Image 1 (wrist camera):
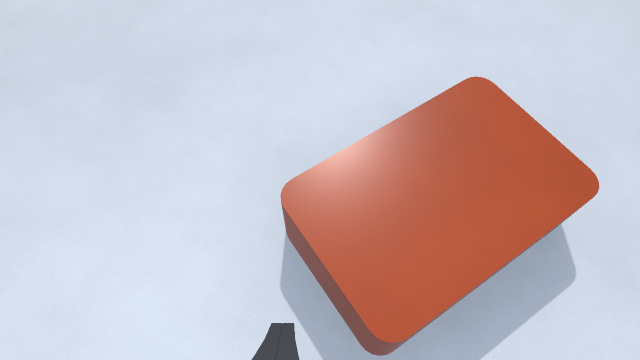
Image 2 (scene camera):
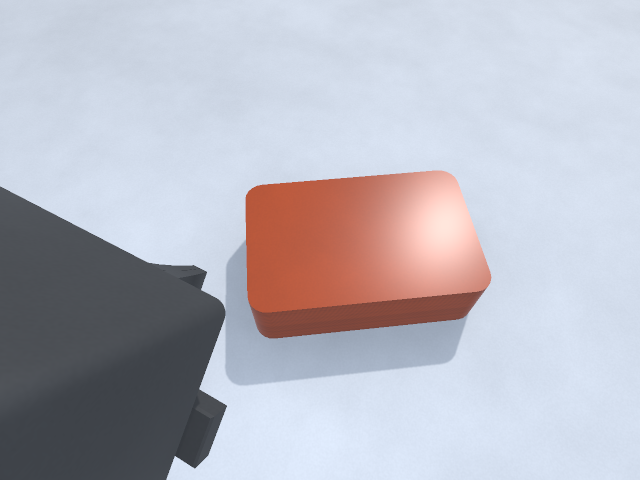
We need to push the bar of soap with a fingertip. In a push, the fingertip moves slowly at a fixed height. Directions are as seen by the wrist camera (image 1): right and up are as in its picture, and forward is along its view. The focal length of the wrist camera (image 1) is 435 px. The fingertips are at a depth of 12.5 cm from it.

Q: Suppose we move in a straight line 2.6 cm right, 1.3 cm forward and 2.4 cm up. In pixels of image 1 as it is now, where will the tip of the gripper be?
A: (368, 245)

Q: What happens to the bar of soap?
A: It slides along with almost no turn.
